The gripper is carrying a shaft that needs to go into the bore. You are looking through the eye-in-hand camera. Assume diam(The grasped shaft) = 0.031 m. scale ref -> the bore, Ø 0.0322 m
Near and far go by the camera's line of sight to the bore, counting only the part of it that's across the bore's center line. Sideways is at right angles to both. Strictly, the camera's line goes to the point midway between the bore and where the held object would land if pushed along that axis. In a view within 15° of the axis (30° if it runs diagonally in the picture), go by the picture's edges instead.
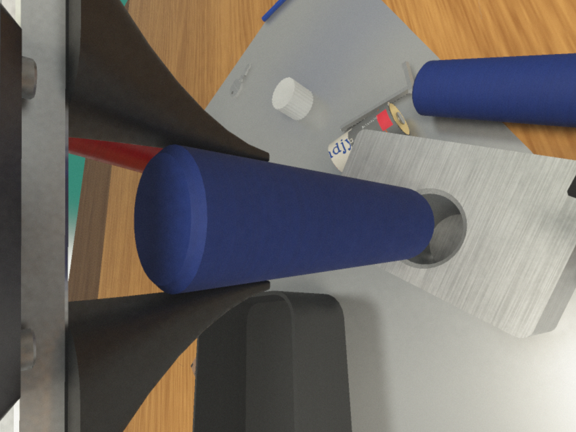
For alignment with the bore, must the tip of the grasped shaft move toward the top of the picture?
Yes
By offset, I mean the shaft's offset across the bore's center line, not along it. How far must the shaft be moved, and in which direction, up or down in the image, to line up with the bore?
2.2 mm up
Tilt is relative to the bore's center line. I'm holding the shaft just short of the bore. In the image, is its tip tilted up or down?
Up
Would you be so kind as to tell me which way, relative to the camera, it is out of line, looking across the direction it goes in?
Away from the camera
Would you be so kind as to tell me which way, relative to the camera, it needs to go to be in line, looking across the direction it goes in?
Toward the camera
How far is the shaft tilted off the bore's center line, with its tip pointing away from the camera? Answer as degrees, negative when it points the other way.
4.2
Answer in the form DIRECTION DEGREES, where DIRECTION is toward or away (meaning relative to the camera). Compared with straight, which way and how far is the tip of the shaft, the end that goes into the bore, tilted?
away 4.2
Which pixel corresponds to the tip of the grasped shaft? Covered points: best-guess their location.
(399, 223)
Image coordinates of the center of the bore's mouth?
(423, 227)
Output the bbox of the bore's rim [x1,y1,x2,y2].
[389, 192, 461, 264]
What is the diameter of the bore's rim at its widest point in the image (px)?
74
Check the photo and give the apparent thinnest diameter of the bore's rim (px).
69
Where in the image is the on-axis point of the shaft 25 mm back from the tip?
(368, 223)
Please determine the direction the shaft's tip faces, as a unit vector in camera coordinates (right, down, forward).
[0.70, 0.00, 0.71]
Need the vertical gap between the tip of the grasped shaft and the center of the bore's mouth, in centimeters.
1.18
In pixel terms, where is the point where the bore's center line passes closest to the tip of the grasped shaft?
(411, 222)
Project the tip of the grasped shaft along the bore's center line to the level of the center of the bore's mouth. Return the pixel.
(412, 228)
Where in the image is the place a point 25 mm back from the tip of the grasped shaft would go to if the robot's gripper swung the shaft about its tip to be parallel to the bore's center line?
(368, 211)
